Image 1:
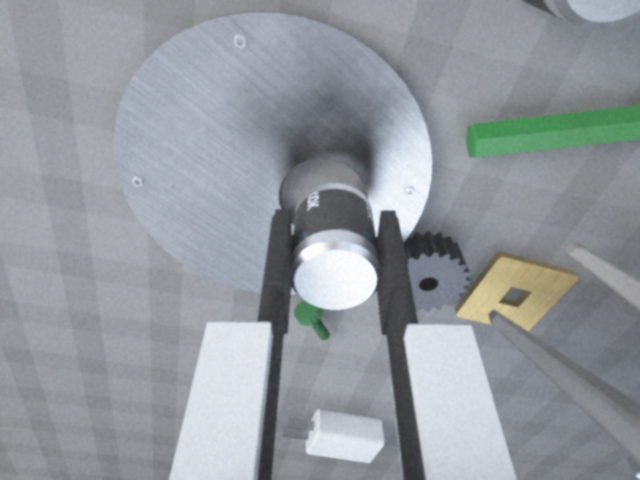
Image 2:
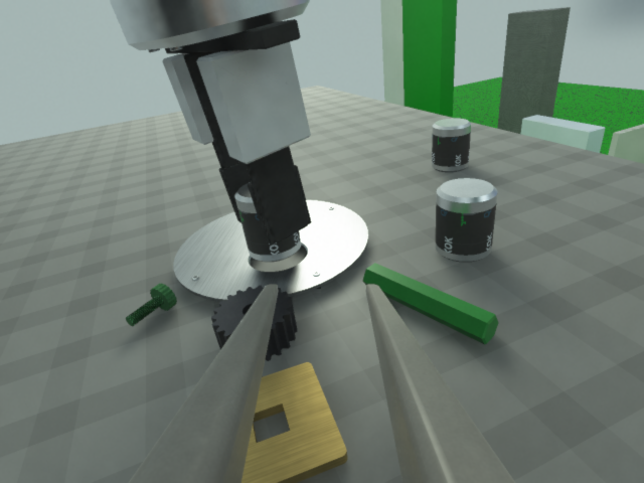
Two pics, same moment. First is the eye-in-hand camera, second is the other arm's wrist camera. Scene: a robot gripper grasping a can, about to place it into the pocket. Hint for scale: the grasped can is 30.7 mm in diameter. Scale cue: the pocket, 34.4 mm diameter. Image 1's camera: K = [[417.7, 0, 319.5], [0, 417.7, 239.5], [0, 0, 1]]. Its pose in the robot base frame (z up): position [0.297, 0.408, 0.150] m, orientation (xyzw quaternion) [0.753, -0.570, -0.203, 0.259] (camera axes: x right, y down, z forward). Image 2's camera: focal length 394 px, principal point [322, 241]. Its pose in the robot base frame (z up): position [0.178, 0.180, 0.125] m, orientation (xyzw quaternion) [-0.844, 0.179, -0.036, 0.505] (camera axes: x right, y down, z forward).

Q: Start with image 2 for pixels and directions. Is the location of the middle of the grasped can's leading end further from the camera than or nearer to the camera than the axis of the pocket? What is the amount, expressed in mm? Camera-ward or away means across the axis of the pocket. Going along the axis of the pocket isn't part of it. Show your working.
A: Image 2: leading end at [275, 249], pocket at [278, 254]
Image 1: leading end at [333, 213], pocket at [323, 199]
Let g be the gap along the axis, d the offset away from image 2's camera, and s the offset to the right in image 2
s ≈ -0.9 mm
In image 2 it looks 3.1 mm out along the axis: 0.87 g + 0.5 d = 3.1
In image 1 it looks 4.2 mm across the axis (right is positive): -0.92 d + 0.4 s = 4.2
Solving: g = 6.4 mm, d = -5.0 mm
Answer: Nearer, 5.0 mm
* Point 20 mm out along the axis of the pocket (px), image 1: [322, 228]
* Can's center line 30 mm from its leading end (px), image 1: [334, 264]
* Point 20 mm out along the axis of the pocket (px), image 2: [272, 224]
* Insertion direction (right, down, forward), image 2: [0.12, 0.86, 0.49]
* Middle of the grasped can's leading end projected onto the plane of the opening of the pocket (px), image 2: [277, 259]
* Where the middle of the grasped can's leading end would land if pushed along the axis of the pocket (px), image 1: [333, 205]
